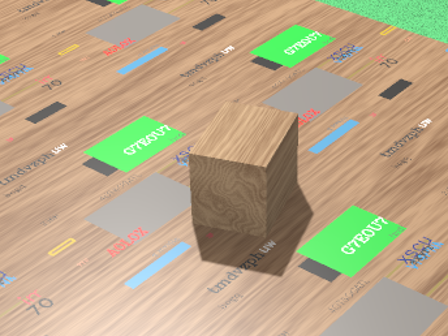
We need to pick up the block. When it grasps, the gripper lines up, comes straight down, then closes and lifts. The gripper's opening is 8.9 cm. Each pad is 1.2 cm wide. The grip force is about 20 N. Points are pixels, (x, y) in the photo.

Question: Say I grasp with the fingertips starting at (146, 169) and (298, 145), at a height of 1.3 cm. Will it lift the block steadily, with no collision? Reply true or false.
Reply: false
